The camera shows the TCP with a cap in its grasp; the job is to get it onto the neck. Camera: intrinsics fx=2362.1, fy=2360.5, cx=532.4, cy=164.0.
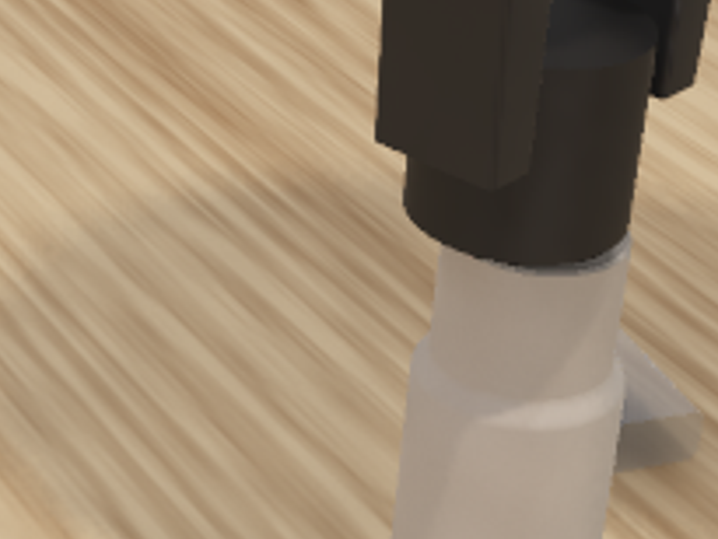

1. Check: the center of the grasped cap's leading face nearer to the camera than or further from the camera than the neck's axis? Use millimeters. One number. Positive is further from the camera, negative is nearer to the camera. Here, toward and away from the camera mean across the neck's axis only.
-4.7

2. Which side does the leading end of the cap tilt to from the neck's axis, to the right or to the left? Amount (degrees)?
0 degrees

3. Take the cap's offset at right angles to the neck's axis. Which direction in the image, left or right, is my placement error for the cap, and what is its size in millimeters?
Left, 2.8 mm
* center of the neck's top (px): [538, 226]
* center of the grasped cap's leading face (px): [516, 211]
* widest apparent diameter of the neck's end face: 183 px
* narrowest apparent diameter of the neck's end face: 84 px
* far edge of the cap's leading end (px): [523, 161]
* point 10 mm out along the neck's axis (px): [548, 151]
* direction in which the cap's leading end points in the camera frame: [-0.12, 0.89, 0.44]
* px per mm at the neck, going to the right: 8.4
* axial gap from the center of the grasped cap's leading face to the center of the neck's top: 4.1 mm
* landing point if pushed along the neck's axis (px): [512, 241]
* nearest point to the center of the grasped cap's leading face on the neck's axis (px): [542, 196]
